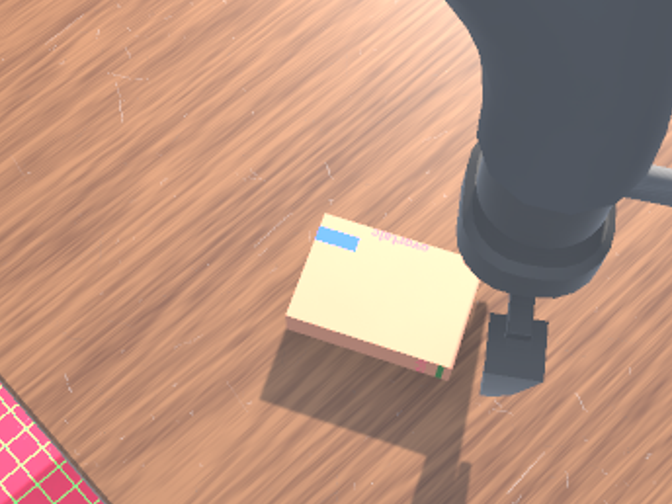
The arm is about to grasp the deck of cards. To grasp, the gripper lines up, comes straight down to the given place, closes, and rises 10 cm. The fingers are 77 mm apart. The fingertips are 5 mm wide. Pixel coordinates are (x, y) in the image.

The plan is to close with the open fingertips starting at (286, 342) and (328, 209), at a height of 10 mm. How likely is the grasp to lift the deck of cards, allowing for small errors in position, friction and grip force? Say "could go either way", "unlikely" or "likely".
could go either way
